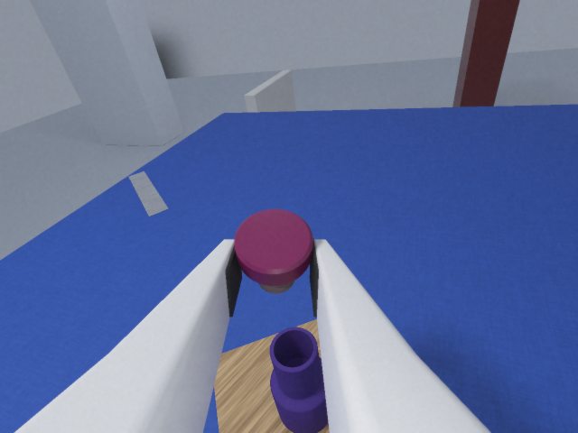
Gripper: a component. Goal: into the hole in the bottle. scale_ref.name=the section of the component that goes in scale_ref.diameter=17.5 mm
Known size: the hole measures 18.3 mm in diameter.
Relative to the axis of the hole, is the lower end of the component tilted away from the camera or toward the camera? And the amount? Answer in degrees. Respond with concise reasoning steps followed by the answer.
If it were straight, the component would be seen about 45° from end-on
It's seen about 28° from end-on
Its upper end leans 45 - 28 = 17° toward the camera, so its lower end points away from the camera
Answer: away, 17°

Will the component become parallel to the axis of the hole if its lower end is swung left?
no

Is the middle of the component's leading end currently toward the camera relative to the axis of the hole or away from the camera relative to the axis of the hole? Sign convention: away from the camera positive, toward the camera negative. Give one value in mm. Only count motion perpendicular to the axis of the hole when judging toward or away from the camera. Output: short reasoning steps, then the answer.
Lower end at (276, 275), hole at (293, 347)
Gap along the axis ≈ 46.2 mm
Pushed straight in, it lands at (291, 346)
Its miss has a component of 1.9 px away from the camera
Scale that way ≈ 2.0 px/mm
Offset = 1.9 / 2.0 = 1.0 mm
Answer: 1.0
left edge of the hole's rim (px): (273, 352)
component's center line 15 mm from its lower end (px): (274, 254)
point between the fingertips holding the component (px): (275, 258)
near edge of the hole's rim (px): (297, 366)
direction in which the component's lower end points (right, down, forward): [0.00, 0.63, 0.78]
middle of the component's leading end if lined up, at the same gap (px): (278, 277)
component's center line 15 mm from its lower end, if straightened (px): (269, 245)
